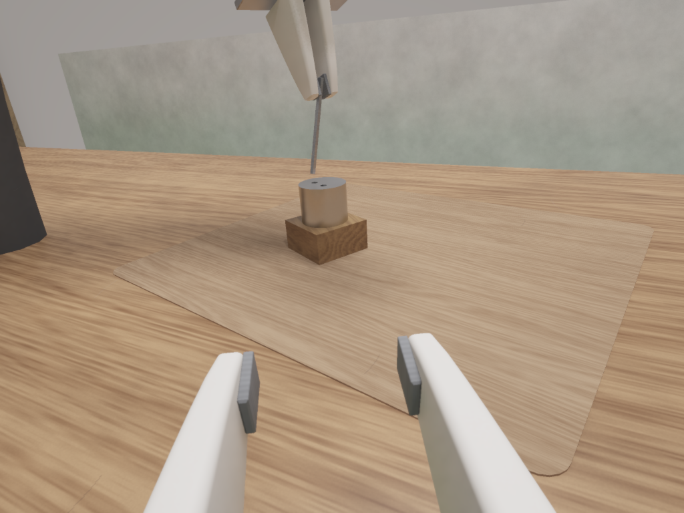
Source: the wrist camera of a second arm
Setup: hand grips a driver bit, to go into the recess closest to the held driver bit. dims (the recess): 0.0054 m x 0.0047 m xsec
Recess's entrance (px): (314, 182)
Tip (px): (312, 173)
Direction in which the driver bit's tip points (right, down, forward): [-0.11, 0.95, 0.29]
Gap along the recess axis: 0.6 cm
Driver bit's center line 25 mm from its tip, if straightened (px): (309, 140)
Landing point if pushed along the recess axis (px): (313, 181)
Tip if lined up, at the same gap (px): (313, 174)

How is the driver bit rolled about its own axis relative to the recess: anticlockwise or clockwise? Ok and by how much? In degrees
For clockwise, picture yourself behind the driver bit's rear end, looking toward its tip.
Hard to tell from this view: probably between 18 deg clockwise and 61 deg anticlockwise. I'd look again from closer, or from another side.

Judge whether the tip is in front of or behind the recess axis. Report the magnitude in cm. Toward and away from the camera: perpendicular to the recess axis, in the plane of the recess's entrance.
Can't tell exactly from this view: probably between 0.7 cm in front and 0.6 cm behind. A closer look or another angle would help.

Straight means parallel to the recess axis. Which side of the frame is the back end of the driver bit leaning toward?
Right

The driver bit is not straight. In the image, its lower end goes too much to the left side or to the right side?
left
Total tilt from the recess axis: 12 deg
